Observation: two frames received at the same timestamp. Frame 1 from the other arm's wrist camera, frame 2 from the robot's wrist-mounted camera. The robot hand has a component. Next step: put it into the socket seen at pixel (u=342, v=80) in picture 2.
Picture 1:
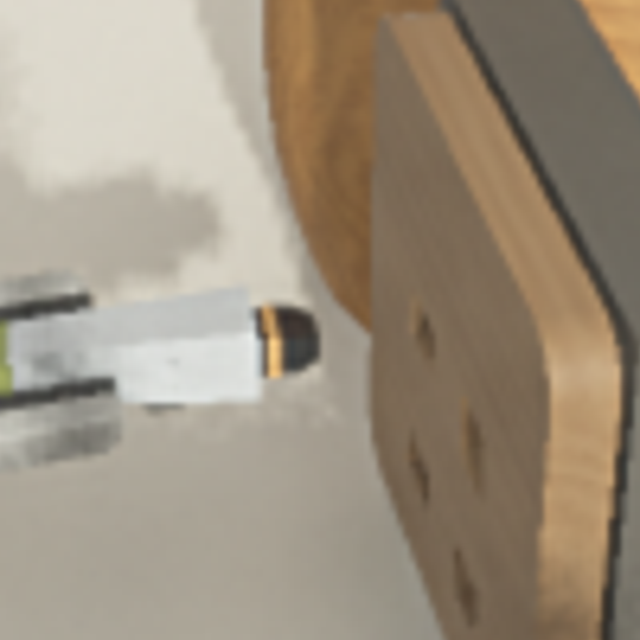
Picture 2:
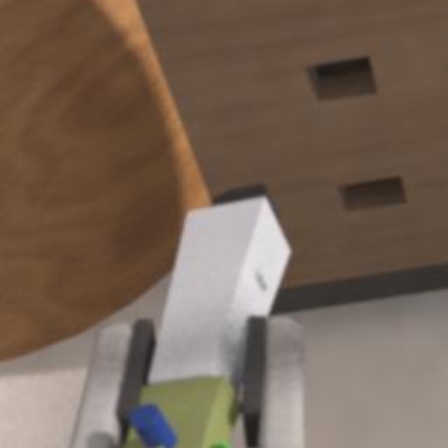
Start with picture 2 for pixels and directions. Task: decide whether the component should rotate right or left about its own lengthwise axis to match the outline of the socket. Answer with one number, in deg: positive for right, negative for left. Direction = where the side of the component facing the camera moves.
6
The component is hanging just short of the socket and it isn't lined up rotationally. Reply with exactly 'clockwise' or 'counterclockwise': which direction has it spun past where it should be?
counterclockwise
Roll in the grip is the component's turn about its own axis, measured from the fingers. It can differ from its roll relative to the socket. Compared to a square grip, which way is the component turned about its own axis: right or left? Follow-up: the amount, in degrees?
left, 17 degrees
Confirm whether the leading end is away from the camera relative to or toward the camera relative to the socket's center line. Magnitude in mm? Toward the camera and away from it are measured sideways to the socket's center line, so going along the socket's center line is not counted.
away, 14.1 mm
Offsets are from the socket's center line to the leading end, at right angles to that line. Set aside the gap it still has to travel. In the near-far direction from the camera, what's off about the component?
It's too far from the camera.
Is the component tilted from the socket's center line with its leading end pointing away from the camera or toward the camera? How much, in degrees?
toward, 2 degrees
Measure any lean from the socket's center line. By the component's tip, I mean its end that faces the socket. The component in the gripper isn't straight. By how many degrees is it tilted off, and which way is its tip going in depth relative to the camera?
2°, tip toward the camera
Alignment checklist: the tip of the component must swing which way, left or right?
left
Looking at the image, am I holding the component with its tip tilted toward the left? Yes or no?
No
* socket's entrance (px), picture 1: (423, 333)
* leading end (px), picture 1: (317, 336)
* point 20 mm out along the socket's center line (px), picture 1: (241, 360)
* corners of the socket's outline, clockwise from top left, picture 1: (413, 288), (434, 336), (432, 379), (412, 331)
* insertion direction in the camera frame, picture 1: [0.97, -0.14, 0.21]
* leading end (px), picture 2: (250, 195)
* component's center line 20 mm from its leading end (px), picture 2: (218, 301)
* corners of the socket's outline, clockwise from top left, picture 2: (304, 67), (369, 55), (378, 93), (315, 104)
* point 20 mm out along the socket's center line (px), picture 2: (336, 171)
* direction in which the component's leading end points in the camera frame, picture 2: [0.09, -0.60, 0.80]
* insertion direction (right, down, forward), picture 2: [0.00, -0.58, 0.81]
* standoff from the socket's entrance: 8.4 mm
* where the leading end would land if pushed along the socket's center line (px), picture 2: (256, 158)
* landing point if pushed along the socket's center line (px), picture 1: (388, 326)
